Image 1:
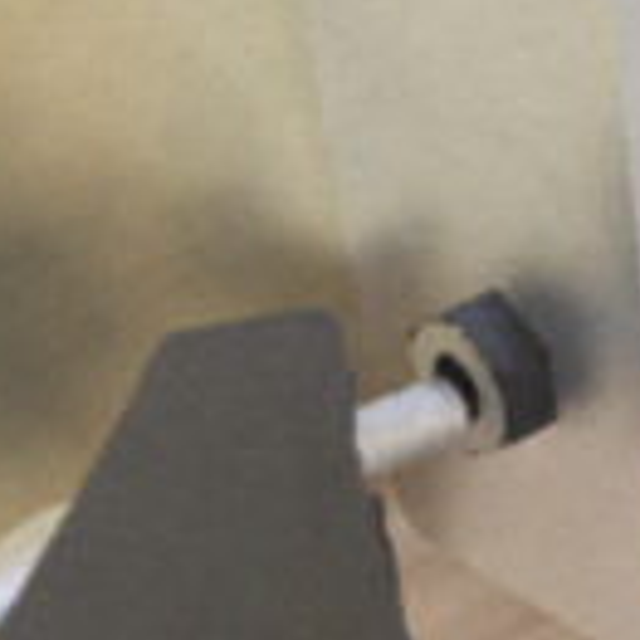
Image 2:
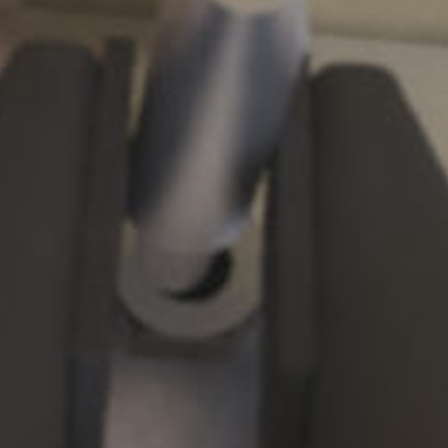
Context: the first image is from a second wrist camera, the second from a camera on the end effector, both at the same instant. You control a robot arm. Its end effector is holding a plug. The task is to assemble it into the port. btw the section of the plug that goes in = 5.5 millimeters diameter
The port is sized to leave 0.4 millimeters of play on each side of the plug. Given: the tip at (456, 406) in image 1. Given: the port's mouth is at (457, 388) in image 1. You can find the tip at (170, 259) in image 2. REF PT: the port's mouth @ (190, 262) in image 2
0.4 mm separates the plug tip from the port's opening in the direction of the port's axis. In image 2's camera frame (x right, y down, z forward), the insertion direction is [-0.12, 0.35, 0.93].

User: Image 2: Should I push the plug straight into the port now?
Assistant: No. Tilt the plug's back end 6° towards the camera, pivoting on its tip. Shift the plug 1.4 mm right. Then guide it straight in.
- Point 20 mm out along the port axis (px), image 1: (248, 496)
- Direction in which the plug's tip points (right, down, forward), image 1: [0.85, -0.36, 0.37]
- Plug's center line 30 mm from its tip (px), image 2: (223, 61)
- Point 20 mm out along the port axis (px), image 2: (215, 164)
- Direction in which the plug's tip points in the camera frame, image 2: [-0.15, 0.44, 0.89]
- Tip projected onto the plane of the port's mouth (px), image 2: (169, 261)
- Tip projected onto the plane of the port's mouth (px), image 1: (460, 404)
